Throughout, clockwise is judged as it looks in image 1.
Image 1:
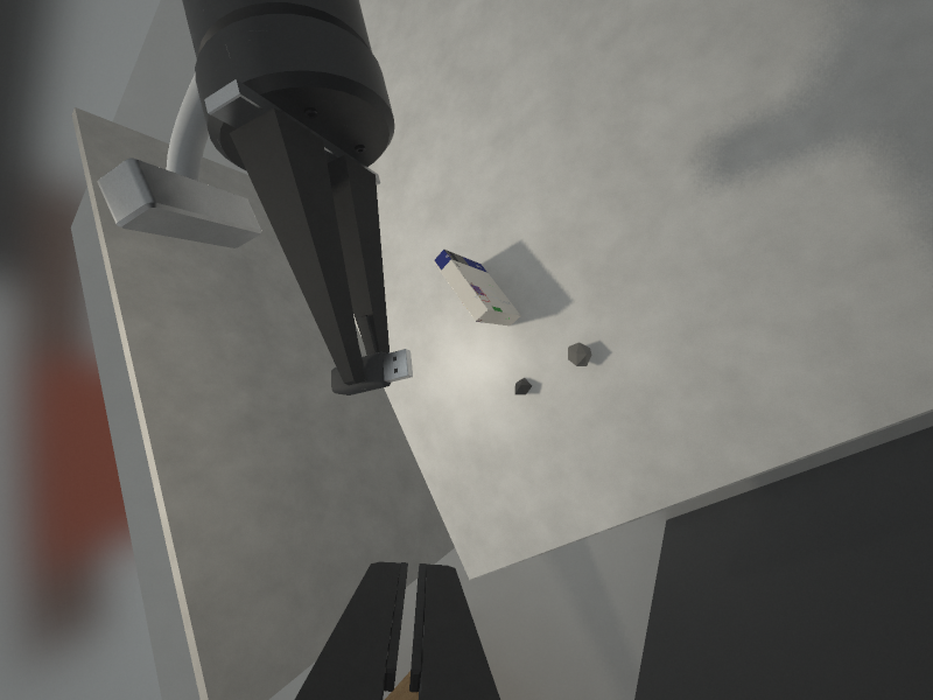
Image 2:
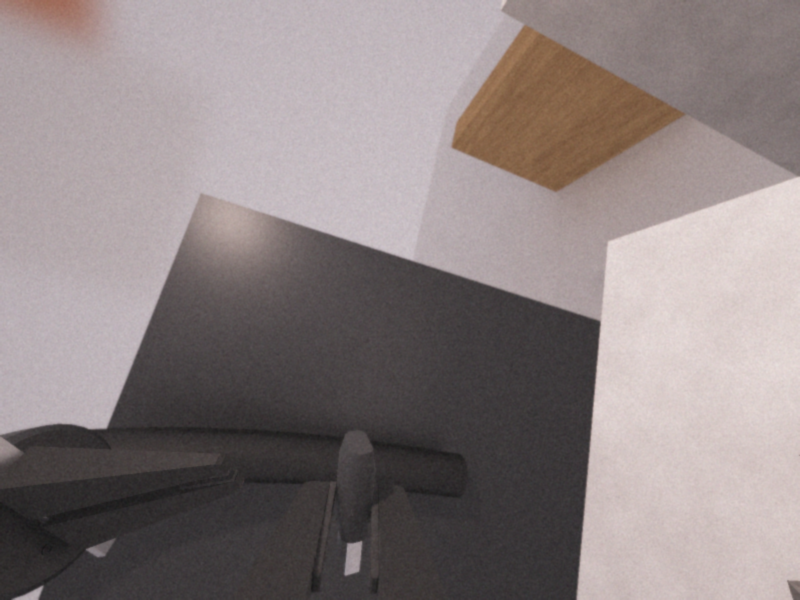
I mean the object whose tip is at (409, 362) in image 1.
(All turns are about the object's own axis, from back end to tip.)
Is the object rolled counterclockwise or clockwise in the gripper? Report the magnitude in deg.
clockwise, 18 deg
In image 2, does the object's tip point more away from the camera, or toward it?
away
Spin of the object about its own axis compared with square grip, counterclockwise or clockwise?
clockwise
